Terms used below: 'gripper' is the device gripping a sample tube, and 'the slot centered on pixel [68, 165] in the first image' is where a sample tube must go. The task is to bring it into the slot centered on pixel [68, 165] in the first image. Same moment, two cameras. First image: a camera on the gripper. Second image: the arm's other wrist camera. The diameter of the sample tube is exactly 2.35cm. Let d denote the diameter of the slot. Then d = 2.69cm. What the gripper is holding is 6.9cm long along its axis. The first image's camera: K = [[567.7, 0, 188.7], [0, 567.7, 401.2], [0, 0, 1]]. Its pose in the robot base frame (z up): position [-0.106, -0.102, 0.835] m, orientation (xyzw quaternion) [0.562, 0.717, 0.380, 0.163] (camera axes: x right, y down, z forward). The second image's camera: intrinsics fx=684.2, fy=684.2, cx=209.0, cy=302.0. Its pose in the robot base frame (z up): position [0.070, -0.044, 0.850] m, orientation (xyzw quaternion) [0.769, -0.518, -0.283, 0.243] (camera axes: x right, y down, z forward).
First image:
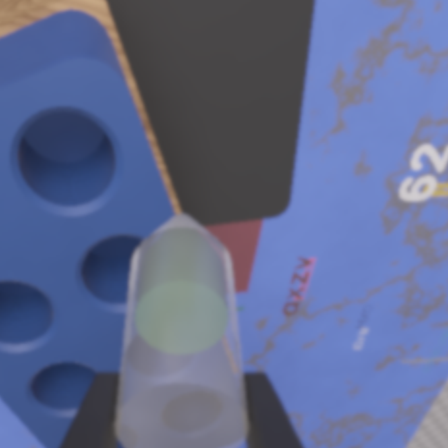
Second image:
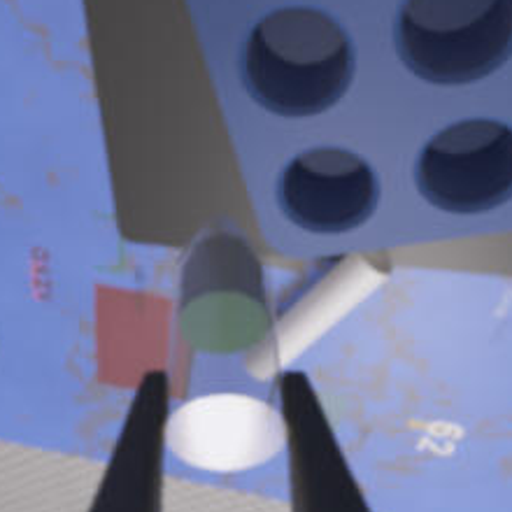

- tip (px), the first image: (181, 224)
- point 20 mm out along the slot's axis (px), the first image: (72, 200)
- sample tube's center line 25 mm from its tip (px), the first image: (181, 281)
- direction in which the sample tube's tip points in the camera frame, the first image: [-0.01, -0.74, 0.67]
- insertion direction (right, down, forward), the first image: [-0.19, -0.73, 0.66]
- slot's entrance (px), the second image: (327, 191)
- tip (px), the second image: (221, 222)
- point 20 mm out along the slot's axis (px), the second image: (322, 232)
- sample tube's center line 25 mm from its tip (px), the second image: (222, 284)
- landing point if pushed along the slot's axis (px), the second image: (237, 168)
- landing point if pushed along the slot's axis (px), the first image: (164, 174)

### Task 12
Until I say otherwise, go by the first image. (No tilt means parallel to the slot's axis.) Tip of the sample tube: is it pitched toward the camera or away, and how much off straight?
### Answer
Away, 1.6°

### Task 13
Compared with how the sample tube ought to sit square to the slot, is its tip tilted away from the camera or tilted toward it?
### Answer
Away from the camera

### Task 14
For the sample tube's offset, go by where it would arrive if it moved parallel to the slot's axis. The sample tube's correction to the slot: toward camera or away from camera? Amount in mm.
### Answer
Toward camera, 8.8 mm.

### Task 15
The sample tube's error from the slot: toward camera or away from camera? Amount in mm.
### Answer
Away from camera, 8.8 mm.

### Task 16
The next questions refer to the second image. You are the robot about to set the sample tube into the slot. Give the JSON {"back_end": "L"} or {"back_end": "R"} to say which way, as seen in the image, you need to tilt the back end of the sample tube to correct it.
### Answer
{"back_end": "L"}

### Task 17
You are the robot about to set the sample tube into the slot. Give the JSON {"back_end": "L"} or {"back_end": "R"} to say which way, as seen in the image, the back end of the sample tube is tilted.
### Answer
{"back_end": "R"}
